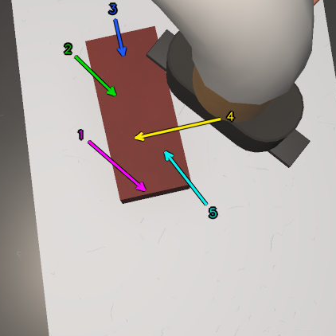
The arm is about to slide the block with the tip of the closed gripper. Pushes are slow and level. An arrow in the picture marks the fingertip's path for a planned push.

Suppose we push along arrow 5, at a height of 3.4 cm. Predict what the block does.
It slides along with almost no turn.
